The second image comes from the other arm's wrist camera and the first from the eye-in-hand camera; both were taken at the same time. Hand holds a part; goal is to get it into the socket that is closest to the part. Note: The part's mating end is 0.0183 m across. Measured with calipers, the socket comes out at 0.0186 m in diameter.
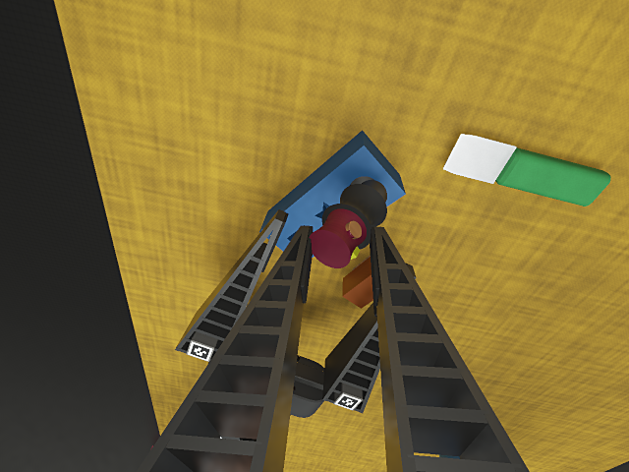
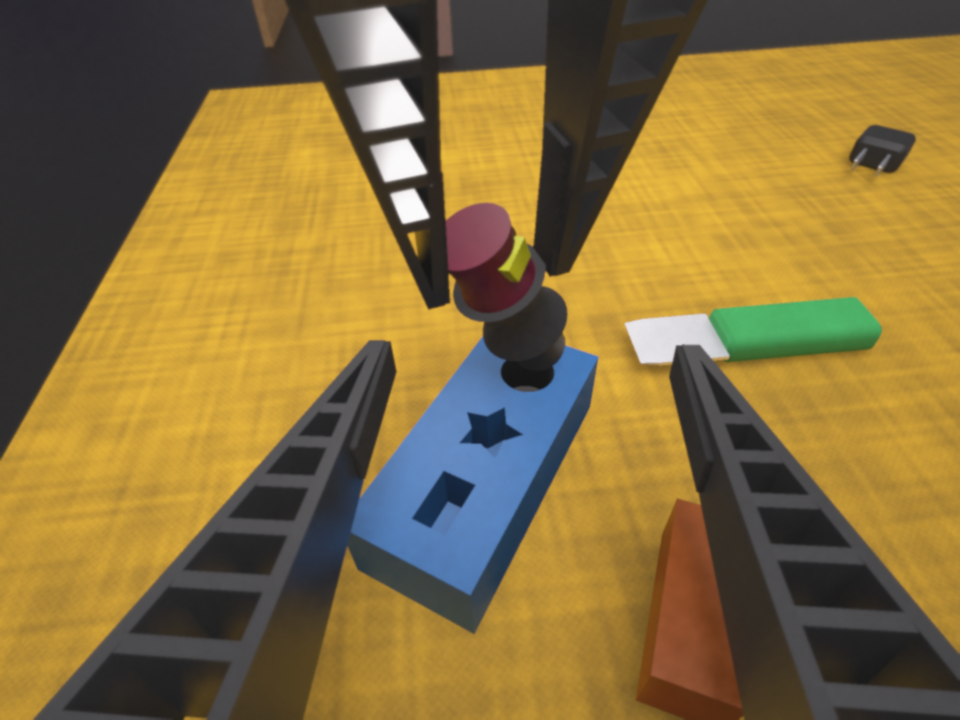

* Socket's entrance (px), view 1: x=363, y=189
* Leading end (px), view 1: x=374, y=191
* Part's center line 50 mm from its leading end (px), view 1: x=337, y=238
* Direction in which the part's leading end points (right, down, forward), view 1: [0.49, -0.56, 0.66]
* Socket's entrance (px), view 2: x=527, y=371
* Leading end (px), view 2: x=541, y=350
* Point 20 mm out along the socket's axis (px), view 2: x=529, y=329
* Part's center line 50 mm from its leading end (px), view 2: x=484, y=258
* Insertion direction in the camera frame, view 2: [0.03, 0.70, 0.72]
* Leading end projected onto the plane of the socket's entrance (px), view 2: x=540, y=363
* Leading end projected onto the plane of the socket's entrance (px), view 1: x=373, y=187
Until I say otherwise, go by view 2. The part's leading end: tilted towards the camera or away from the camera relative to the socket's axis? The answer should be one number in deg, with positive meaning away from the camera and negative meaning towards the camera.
14
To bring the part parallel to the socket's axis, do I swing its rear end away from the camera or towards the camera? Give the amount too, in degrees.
Away, 14 degrees
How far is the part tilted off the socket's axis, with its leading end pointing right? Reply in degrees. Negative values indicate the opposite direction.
21
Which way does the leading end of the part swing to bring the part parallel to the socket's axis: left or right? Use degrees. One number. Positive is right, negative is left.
-21
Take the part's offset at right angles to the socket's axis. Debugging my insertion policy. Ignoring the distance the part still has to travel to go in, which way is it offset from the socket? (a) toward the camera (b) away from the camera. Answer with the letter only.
b
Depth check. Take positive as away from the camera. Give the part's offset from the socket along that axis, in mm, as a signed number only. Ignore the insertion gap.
+4
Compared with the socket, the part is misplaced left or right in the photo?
Right
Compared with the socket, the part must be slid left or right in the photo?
Left
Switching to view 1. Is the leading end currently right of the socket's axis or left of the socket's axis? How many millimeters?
Right, 6 mm
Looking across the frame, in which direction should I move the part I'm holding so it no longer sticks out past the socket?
To the left.
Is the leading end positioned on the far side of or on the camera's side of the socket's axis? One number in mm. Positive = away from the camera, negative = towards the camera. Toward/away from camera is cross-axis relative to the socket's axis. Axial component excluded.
-1
